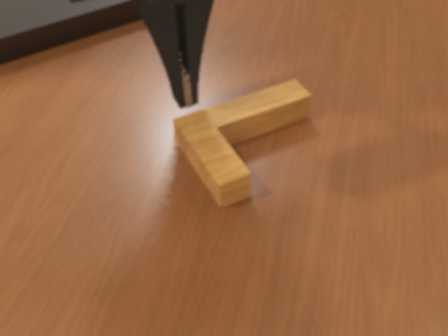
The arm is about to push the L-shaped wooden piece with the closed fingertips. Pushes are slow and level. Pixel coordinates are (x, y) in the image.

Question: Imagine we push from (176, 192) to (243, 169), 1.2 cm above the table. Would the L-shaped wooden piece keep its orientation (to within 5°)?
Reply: No
